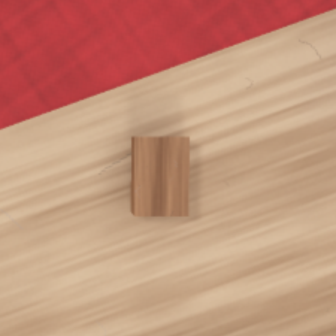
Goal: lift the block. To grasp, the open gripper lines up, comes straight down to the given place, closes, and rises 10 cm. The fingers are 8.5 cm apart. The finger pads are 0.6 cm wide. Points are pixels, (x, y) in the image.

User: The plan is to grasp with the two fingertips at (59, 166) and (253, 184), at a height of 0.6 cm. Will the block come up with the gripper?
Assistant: Yes
